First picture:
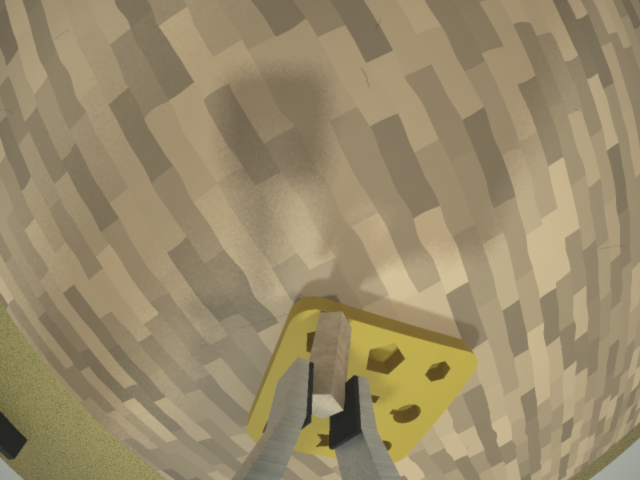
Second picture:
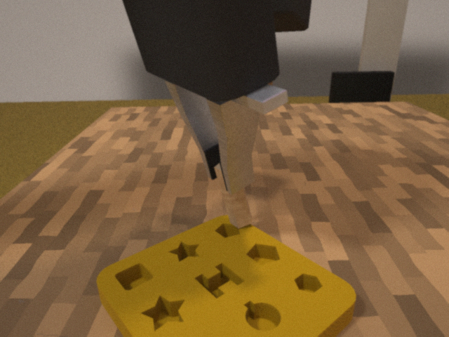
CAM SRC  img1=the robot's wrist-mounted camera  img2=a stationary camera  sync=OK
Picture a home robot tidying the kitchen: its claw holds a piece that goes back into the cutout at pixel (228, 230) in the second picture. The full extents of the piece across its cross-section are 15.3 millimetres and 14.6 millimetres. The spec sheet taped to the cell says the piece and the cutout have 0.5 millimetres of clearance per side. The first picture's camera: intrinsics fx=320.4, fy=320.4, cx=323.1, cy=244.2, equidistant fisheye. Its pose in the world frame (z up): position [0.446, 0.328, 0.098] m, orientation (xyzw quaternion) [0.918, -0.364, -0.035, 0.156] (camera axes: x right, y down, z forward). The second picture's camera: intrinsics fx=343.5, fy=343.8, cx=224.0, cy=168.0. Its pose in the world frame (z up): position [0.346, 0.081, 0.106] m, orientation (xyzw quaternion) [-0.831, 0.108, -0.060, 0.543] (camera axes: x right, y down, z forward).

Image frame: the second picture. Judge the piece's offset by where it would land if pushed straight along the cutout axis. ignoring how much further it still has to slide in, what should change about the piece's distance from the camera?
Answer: make it closer
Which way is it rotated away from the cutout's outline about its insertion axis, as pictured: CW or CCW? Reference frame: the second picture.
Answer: CW
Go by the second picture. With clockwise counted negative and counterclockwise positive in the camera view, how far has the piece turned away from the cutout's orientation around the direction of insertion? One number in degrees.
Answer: -6°
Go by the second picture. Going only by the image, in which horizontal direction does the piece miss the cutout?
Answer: Rightward
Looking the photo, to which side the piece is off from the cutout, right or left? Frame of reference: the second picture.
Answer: Right
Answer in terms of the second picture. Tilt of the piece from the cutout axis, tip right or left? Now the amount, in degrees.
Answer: 13 deg right
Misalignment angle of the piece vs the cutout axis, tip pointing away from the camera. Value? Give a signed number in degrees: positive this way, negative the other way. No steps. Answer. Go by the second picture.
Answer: 3
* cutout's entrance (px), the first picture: (322, 342)
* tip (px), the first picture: (333, 323)
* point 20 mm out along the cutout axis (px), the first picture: (324, 371)
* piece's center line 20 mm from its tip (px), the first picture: (327, 357)
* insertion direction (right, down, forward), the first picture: [-0.05, -0.31, 0.95]
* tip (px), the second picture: (242, 220)
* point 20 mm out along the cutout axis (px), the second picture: (227, 203)
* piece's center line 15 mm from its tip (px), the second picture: (236, 202)
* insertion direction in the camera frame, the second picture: [0.02, 0.91, 0.40]
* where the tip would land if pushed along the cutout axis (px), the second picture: (242, 223)
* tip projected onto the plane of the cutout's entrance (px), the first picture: (332, 321)
